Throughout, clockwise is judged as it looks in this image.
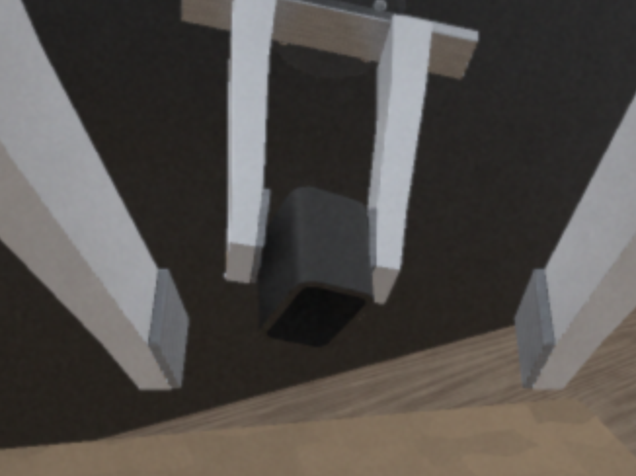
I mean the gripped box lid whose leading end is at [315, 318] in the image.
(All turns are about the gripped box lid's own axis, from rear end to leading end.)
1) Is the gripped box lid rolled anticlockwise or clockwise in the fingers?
Clockwise

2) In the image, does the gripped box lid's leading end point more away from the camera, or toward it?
Toward
